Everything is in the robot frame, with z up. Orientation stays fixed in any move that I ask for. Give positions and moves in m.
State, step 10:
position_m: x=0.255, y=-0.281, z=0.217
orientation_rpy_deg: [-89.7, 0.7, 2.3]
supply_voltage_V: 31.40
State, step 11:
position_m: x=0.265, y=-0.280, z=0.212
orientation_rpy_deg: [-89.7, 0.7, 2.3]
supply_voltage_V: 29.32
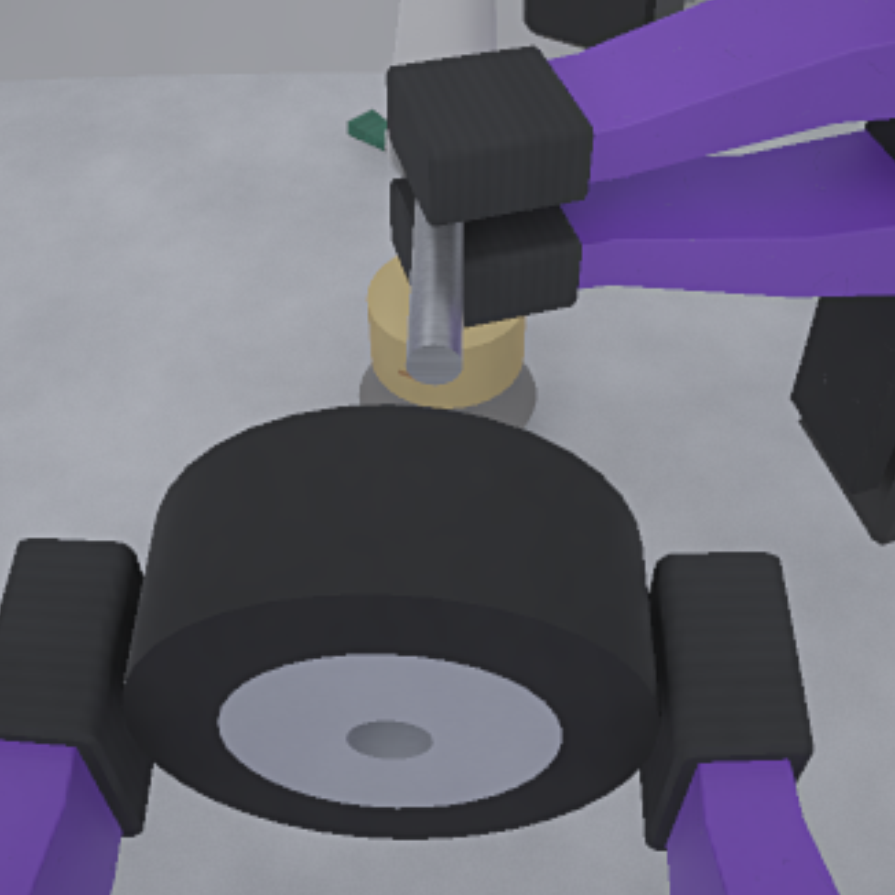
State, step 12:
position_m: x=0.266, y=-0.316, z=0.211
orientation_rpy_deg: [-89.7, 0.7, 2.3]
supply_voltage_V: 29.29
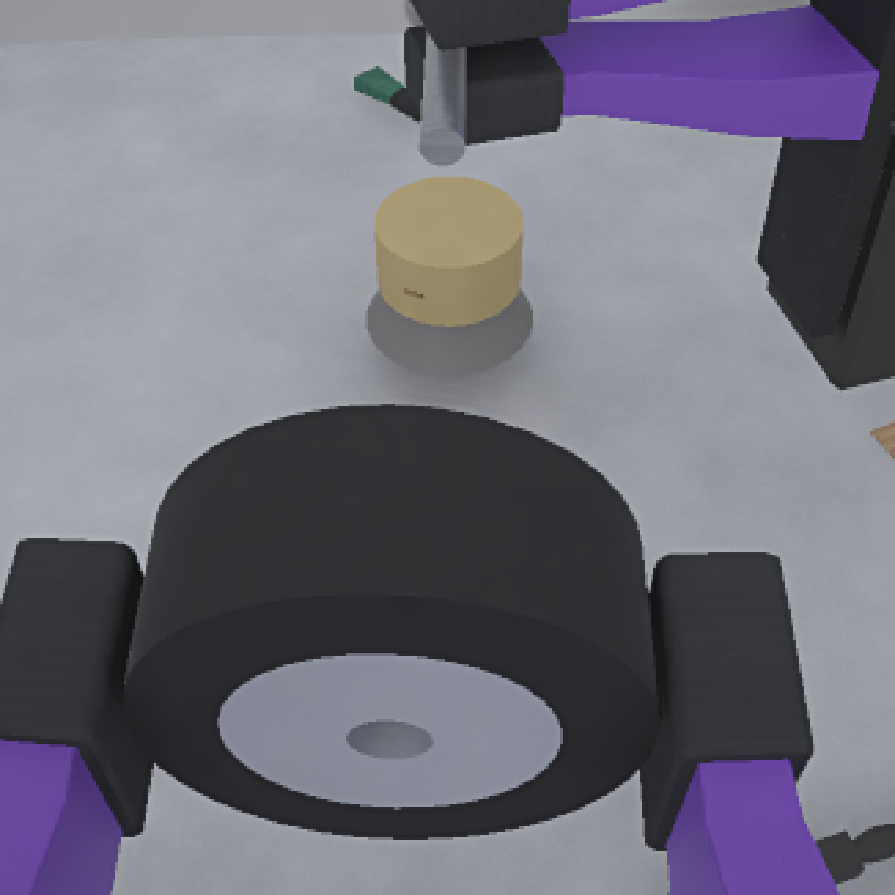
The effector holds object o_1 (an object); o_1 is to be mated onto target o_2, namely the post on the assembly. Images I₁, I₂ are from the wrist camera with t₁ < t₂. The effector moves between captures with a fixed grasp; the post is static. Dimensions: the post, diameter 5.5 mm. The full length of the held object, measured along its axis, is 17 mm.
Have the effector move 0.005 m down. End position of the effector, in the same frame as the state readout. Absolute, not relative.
x=0.266, y=-0.316, z=0.206

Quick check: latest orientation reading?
[-89.7, 0.7, 2.3]
